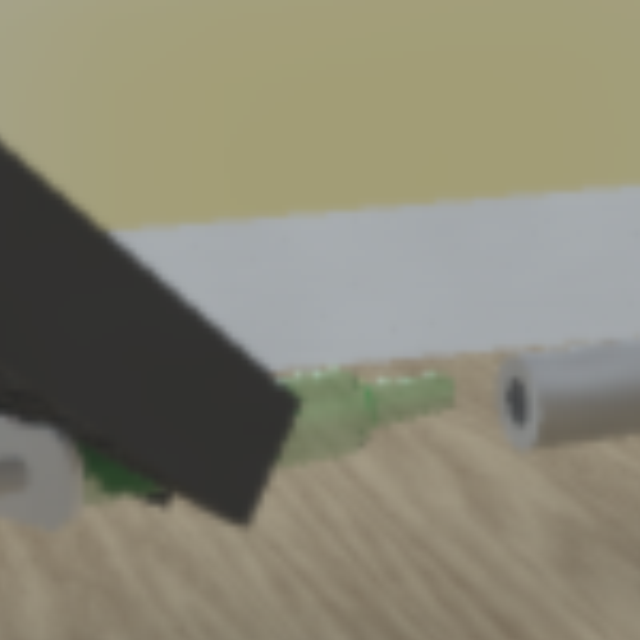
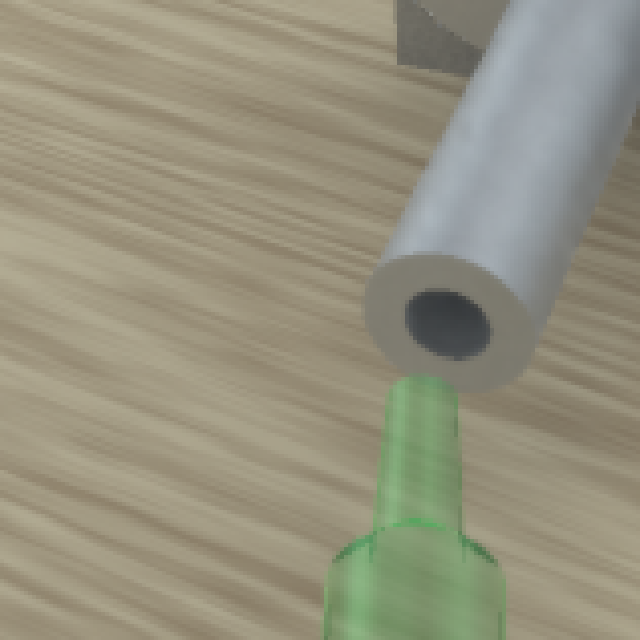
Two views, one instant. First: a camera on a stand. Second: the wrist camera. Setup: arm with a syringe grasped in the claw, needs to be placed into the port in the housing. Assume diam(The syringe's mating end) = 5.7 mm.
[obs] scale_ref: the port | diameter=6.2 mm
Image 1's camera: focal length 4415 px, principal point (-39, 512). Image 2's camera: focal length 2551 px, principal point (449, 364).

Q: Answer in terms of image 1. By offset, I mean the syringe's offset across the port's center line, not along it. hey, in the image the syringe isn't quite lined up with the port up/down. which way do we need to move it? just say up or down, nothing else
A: down
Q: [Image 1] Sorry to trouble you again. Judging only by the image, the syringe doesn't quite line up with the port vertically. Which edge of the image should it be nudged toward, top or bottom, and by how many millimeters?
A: Bottom, 2.6 mm
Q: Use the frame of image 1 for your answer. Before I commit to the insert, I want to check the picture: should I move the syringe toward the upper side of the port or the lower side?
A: Move it toward the lower side in the picture.
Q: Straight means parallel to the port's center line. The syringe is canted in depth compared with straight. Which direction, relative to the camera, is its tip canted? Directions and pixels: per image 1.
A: Away from the camera
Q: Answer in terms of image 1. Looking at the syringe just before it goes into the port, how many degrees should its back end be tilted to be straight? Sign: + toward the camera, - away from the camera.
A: -16°
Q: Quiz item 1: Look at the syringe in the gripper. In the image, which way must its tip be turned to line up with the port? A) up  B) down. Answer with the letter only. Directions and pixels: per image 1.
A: B
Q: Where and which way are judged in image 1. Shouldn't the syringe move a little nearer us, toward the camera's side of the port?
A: No
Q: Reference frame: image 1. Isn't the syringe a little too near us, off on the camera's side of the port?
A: Yes
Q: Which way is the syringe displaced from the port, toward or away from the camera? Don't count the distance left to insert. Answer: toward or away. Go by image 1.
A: toward
